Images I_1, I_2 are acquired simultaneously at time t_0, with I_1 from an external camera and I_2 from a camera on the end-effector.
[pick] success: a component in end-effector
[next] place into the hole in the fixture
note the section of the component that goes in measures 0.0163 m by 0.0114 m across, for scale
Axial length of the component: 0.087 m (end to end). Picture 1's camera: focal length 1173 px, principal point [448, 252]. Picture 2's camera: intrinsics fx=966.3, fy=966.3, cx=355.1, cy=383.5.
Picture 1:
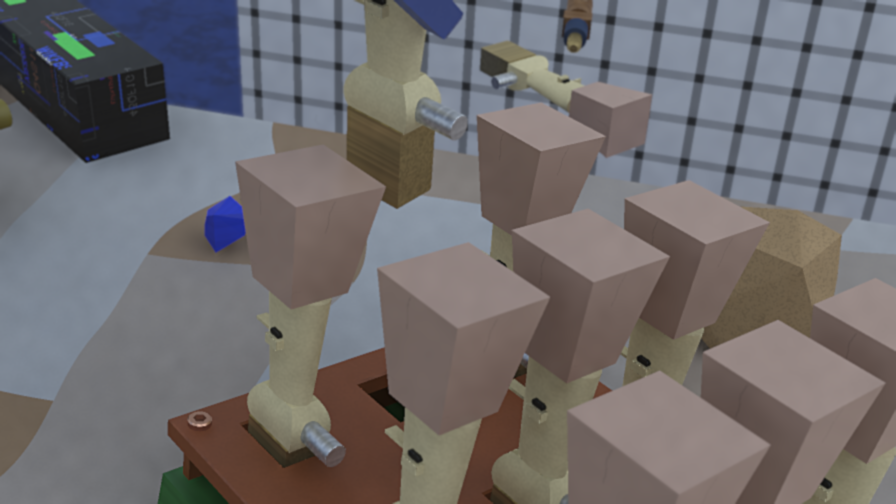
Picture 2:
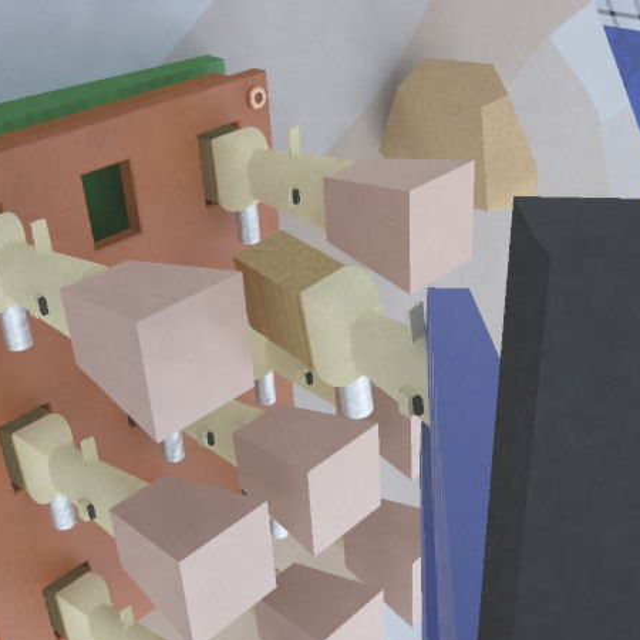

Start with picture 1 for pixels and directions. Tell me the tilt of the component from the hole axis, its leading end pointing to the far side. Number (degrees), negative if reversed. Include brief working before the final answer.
Leading end at [388, 186]
30 mm back along its center line: [393, 70]
If it were straight, that would be at [403, 63]
The difference has a component of 6.8 px to the near side
At about 1.56 px/mm, that's 6.8 / 1.56 = 4.4 mm
Its rear end leans asin(4.4 / 30) = 8° that way, so its leading end points to the far side
=> 8
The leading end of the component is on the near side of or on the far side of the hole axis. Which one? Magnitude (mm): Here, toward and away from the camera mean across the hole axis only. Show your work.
Picture 1: leading end at [388, 186], hole at [399, 393]
Picture 2: leading end at [263, 277], hole at [113, 205]
Let g be the gap along the axis, d the offset away from picture 1's camera, and s the offset to the right in picture 1
s ≈ -9.5 mm
In picture 1 it looks 47.0 mm out along the axis: 0.82 g + 0.58 d + 0.01 s = 47.0
In picture 2 it looks 3.4 mm across the axis (down is positive): -0.99 d + 0.14 s = 3.4
Solving: g = 60.8 mm, d = -4.8 mm
=> near side, 4.8 mm
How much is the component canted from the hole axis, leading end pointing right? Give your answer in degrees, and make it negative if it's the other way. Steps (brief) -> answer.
Leading end at [388, 186]
30 mm back along its center line: [393, 70]
If it were straight, that would be at [403, 63]
The difference has a component of 9.2 px left
At about 4.59 px/mm, that's 9.2 / 4.59 = 2.0 mm
Its rear end leans asin(2.0 / 30) = 4° that way, so its leading end points right
=> 4
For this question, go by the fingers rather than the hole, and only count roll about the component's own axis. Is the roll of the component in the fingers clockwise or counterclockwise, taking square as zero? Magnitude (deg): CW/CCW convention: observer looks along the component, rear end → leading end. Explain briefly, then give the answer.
Across its leading end, its midline runs from [364, 173] to [413, 199]
Square in the fingers, that would run from [371, 170] to [405, 203]
So it's rolled about 16° counterclockwise
=> counterclockwise, 16 degrees
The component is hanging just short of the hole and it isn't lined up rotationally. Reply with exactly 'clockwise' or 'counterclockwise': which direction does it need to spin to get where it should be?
clockwise
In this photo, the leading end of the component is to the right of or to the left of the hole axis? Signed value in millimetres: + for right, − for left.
-9.5
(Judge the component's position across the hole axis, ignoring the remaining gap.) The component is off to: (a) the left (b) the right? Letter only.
a
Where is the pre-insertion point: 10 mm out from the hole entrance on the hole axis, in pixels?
[403, 362]
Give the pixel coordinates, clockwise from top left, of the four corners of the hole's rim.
[356, 383], [397, 368], [441, 404], [400, 420]
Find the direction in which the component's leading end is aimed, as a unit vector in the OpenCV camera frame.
[-0.07, 0.80, 0.60]
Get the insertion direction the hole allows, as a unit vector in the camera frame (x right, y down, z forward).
[-0.14, 0.87, 0.47]
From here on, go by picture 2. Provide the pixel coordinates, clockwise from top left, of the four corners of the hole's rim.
[82, 176], [130, 159], [142, 232], [97, 251]
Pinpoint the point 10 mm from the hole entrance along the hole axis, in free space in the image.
[140, 215]
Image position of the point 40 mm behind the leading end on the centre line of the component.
[406, 366]
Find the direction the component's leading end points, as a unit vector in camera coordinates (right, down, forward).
[-0.65, -0.43, 0.62]
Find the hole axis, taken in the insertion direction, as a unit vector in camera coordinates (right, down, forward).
[-0.76, -0.32, 0.57]
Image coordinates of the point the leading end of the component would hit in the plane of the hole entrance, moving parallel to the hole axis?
[75, 207]
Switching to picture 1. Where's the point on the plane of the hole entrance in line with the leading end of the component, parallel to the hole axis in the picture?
[361, 399]
